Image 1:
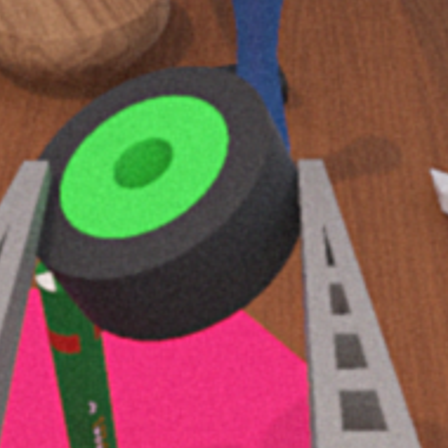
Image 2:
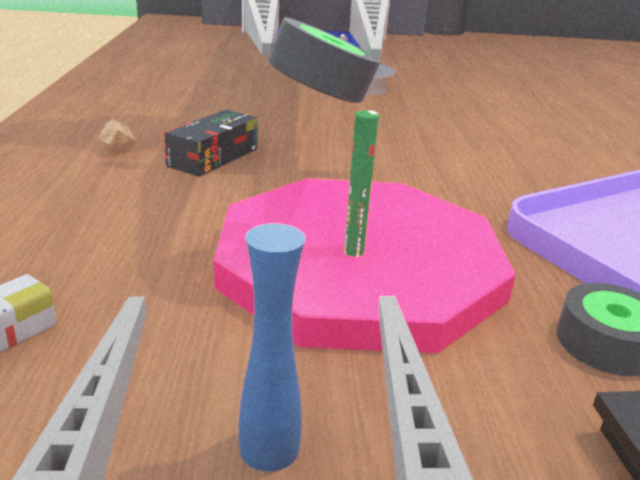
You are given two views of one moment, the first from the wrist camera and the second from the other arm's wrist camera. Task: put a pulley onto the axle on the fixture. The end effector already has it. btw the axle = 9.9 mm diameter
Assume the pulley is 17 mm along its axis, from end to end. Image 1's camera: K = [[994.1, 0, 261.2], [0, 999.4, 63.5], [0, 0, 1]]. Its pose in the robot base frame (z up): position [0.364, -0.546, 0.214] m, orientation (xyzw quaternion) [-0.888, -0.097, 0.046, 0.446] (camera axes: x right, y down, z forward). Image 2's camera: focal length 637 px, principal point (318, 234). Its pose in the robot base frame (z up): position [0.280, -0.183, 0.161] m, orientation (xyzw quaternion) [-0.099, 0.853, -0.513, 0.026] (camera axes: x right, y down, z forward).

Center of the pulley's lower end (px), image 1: (186, 231)
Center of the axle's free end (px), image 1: (64, 268)
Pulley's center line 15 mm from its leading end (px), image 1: (149, 173)
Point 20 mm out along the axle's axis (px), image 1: (50, 184)
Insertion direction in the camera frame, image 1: [0.00, 0.80, 0.60]
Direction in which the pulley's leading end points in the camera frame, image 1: [0.34, 0.70, 0.62]
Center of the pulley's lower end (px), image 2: (315, 81)
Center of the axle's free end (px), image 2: (367, 114)
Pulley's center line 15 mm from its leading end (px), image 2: (330, 46)
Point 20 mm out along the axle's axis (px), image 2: (371, 65)
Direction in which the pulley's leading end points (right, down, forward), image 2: [-0.40, 0.85, 0.36]
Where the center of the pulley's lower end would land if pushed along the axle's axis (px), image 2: (313, 109)
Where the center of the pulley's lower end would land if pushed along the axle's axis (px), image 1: (189, 280)
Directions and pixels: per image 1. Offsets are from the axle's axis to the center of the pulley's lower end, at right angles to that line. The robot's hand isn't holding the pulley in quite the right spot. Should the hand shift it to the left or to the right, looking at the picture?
It should shift it to the left.
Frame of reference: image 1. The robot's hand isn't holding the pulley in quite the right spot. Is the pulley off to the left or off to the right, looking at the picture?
It's off to the right.
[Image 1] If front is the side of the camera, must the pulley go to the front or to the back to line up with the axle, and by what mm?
To the back, 7 mm.
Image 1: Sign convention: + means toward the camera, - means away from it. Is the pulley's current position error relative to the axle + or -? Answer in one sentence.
The error is +.
